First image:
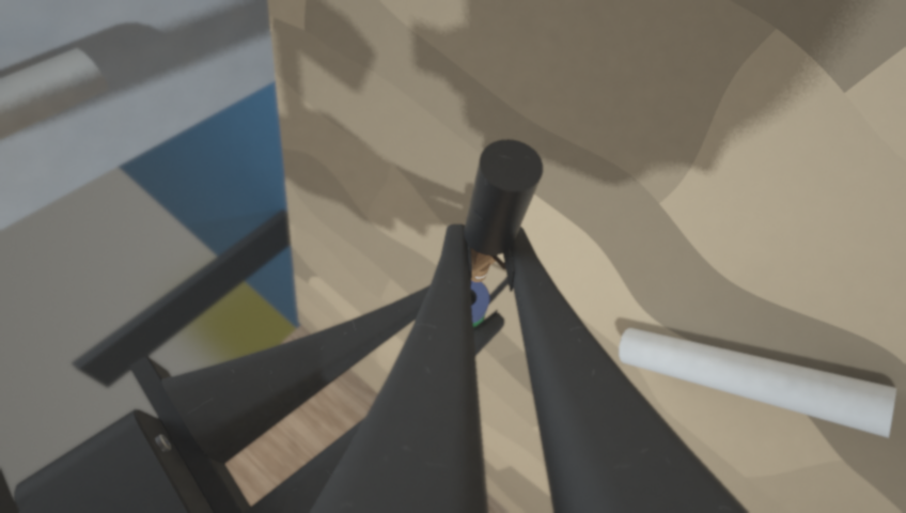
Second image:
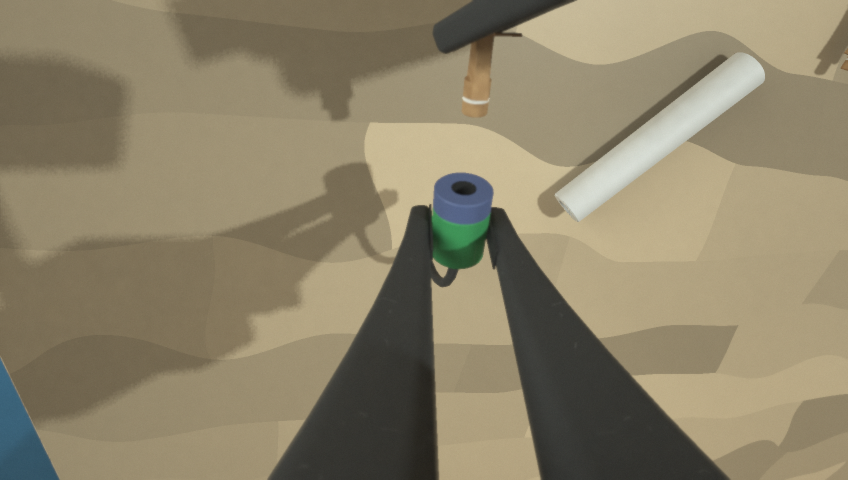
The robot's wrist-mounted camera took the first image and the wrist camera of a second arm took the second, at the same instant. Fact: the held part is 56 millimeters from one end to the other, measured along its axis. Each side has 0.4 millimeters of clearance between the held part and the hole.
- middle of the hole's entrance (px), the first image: (467, 297)
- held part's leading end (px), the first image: (476, 273)
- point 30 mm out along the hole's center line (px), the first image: (474, 264)
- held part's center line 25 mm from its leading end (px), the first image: (488, 235)
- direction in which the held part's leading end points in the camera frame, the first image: [-0.09, 0.45, 0.89]
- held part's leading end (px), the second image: (474, 112)
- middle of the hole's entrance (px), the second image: (463, 188)
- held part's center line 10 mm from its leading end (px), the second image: (478, 71)
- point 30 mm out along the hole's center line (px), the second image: (476, 80)
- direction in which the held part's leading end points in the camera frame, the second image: [-0.03, 0.79, 0.61]
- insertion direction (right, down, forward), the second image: [-0.04, 0.75, 0.66]
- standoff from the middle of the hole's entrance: 21.4 mm
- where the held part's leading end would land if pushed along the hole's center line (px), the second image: (465, 185)
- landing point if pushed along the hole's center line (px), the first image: (471, 296)

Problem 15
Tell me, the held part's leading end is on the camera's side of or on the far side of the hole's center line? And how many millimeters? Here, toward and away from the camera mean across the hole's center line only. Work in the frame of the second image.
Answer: 1.6 mm to the far side

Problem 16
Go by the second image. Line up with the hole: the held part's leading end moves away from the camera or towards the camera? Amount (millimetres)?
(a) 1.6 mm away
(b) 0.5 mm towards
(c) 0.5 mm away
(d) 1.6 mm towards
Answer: d

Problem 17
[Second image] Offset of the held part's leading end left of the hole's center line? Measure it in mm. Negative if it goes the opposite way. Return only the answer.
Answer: -0.4

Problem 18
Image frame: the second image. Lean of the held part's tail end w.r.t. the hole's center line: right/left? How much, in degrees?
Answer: 0.7° left

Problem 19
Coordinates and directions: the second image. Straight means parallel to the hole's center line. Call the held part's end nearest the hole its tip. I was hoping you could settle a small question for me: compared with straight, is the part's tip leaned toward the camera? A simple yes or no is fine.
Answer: Yes

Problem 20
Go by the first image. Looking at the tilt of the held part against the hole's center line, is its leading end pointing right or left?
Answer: left

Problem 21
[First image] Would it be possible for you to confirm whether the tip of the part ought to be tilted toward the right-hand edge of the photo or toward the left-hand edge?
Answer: It ought to be tilted toward the right-hand edge.
